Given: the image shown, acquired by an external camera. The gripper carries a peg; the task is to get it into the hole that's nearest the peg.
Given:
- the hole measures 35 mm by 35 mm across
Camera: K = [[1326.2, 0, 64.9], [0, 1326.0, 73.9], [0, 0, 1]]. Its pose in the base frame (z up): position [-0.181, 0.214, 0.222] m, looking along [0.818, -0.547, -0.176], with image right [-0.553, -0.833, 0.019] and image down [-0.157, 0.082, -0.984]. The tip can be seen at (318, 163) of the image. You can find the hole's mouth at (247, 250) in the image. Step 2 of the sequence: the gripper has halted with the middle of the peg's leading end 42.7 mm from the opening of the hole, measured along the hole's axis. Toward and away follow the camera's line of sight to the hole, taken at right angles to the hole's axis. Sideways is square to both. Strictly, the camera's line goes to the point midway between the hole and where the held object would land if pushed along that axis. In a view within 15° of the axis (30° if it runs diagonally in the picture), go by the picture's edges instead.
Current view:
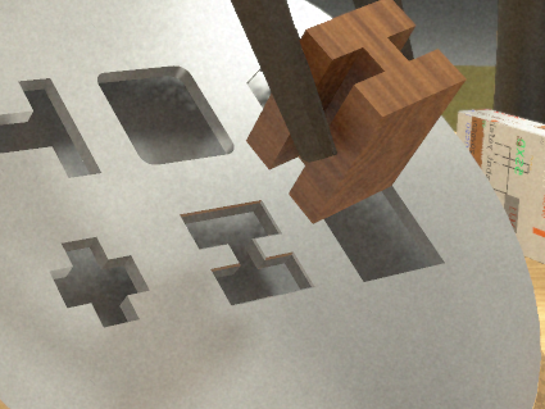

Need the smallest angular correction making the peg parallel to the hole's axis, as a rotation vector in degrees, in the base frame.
[8, 0, 6]

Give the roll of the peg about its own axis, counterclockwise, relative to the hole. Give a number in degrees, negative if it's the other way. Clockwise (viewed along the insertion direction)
8

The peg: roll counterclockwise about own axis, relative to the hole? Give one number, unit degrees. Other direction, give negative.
8

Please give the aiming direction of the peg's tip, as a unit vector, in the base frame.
[0.63, -0.18, -0.76]

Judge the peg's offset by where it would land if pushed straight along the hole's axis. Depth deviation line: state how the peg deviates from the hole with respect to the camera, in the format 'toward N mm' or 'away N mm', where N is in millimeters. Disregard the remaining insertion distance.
away 6.4 mm

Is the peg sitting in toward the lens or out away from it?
out

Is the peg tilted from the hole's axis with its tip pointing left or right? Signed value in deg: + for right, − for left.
5

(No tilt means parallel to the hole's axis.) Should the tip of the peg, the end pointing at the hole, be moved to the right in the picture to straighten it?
No

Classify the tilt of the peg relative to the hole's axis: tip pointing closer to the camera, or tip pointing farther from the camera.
Farther

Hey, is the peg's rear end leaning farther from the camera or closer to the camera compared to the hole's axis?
Closer

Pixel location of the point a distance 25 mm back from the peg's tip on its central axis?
(348, 115)

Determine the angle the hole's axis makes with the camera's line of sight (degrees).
47

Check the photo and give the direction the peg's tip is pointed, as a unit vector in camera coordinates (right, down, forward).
[-0.22, 0.63, 0.74]

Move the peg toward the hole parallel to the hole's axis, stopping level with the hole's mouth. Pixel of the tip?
(256, 241)

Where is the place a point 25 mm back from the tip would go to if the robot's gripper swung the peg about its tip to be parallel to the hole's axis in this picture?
(359, 112)
